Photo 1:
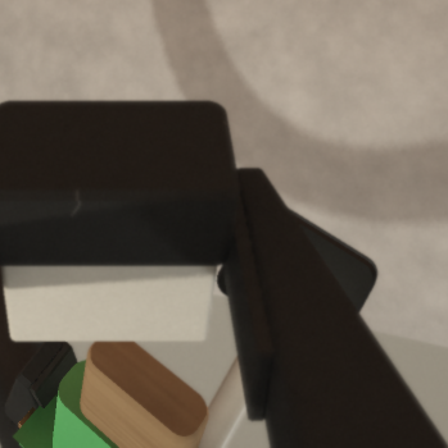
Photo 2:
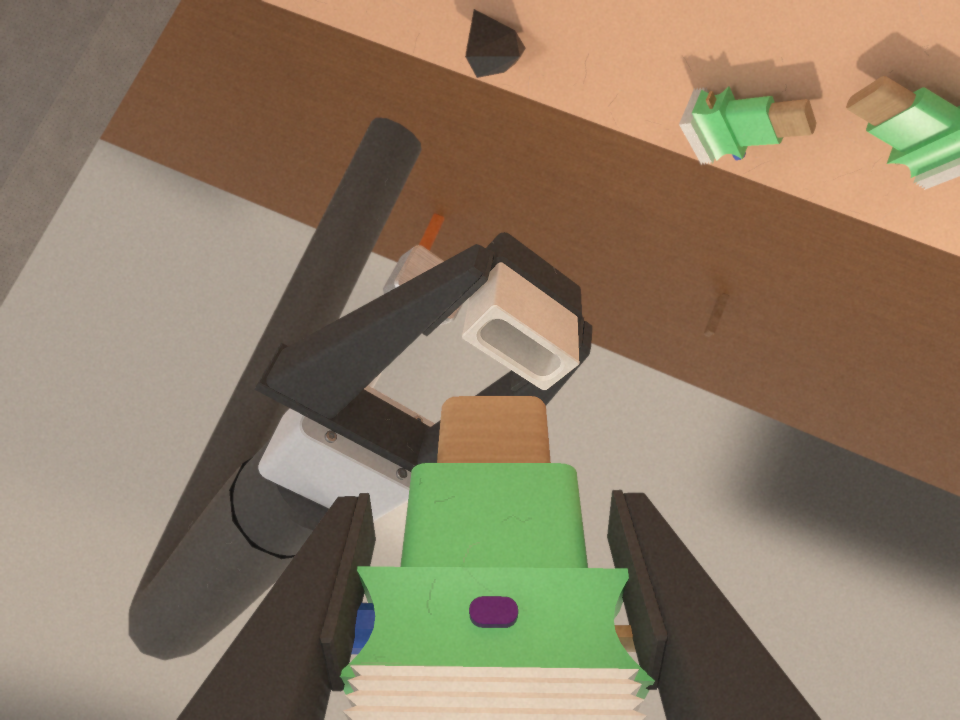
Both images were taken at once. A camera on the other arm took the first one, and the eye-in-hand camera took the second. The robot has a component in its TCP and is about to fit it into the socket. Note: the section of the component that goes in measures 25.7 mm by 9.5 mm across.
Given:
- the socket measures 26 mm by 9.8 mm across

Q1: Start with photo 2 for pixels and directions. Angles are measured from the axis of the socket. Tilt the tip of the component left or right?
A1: Right
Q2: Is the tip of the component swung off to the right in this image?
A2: No.
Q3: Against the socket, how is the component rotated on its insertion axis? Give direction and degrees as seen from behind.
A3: Anticlockwise 38°
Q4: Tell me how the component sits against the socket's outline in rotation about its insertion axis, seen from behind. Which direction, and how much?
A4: Counterclockwise, 38 degrees
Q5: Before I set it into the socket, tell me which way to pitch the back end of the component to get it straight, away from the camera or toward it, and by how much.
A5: Toward the camera by 2°
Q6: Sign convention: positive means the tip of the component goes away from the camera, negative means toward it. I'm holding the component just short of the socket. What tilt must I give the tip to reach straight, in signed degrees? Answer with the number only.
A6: 2
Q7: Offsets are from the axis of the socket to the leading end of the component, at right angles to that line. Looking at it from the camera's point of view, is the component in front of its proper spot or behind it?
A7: front
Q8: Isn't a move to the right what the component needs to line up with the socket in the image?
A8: Yes
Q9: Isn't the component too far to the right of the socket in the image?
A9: No
